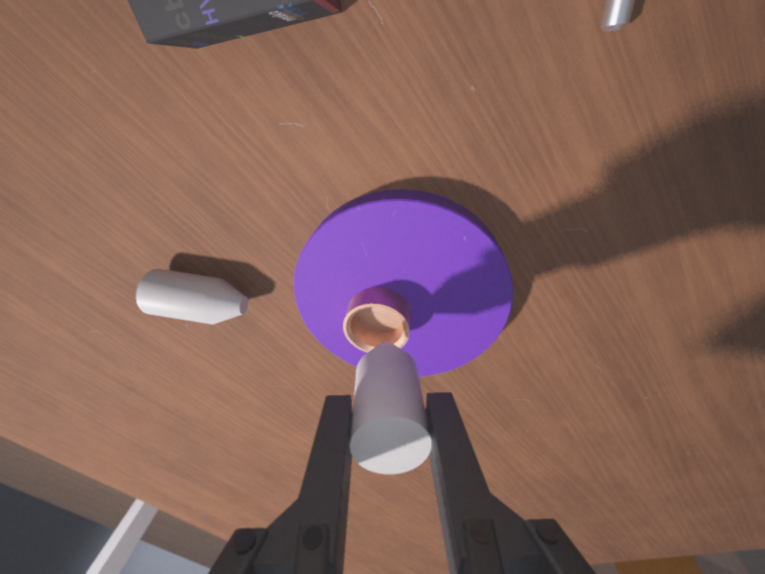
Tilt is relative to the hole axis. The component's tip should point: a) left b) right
b
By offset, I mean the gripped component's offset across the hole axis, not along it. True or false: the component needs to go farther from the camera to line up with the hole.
False
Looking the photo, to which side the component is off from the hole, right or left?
Right
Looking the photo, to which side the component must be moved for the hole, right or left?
Left
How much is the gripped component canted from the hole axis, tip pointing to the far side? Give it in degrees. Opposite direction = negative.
11
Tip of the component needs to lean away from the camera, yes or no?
No
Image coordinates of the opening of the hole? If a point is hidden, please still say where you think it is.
[376, 330]
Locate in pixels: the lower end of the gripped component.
[385, 350]
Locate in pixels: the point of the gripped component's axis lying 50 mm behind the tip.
[390, 436]
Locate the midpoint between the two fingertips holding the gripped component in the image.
[389, 413]
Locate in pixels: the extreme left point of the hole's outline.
[349, 326]
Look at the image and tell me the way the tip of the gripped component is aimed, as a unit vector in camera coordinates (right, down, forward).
[-0.02, -0.41, 0.91]
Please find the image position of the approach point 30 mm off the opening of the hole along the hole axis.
[367, 376]
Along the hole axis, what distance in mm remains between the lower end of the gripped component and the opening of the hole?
11.0 mm
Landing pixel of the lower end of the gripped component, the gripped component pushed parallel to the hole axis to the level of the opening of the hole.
[388, 335]
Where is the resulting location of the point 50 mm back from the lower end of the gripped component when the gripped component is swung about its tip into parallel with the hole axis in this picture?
[371, 450]
